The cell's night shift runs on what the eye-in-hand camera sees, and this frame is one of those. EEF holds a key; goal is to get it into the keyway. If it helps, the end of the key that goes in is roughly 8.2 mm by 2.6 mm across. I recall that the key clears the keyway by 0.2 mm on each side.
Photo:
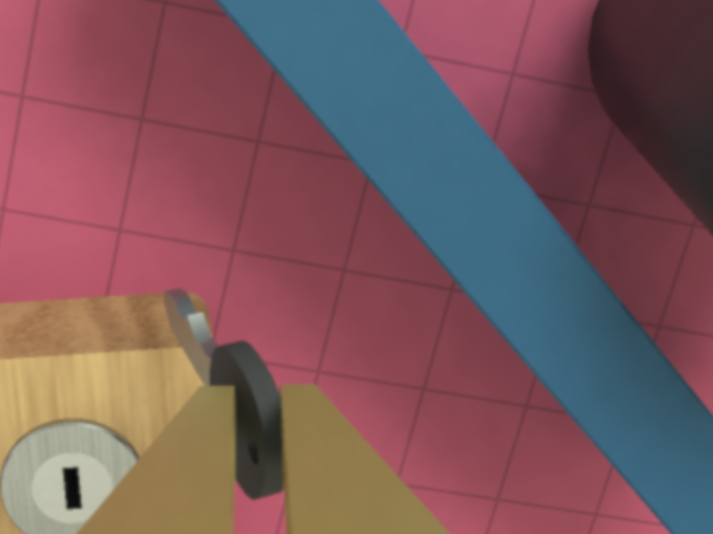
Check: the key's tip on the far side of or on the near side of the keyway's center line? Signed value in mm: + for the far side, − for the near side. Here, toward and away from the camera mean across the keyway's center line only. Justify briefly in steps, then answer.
Leading end at [171, 295], keyway at [72, 488]
Gap along the axis ≈ 6.2 mm
Pushed straight in, it lands at [171, 281]
Its miss has a component of 210.9 px to the near side
Scale that way ≈ 5.22 px/mm
Offset = 210.9 / 5.22 = 40.4 mm
Answer: -40.4

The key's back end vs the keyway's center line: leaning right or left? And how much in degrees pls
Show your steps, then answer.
Leading end at [171, 295]
30 mm back along its center line: [241, 409]
If it were straight, that would be at [173, 378]
The difference has a component of 71.1 px right
At about 7.0 px/mm, that's 71.1 / 7.0 = 10.2 mm
Its back end leans asin(10.2 / 30) = 20° that way, so its leading end points left
Answer: 20° right

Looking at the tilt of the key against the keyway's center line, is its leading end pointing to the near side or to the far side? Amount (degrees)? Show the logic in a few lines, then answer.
Leading end at [171, 295]
30 mm back along its center line: [241, 409]
If it were straight, that would be at [173, 378]
The difference has a component of 35.0 px to the far side
At about 6.36 px/mm, that's 35.0 / 6.36 = 5.5 mm
Its back end leans asin(5.5 / 30) = 11° that way, so its leading end points to the near side
Answer: 11° to the near side

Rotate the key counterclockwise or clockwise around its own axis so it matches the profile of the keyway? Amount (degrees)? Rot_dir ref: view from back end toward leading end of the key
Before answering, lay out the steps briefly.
Across its leading end, its midline runs from [164, 297] to [178, 294]
Matched to the keyway, that would run from [164, 297] to [178, 293]
So it's rolled about 1° clockwise
Answer: 1° counterclockwise
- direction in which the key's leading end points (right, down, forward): [-0.39, -0.47, 0.79]
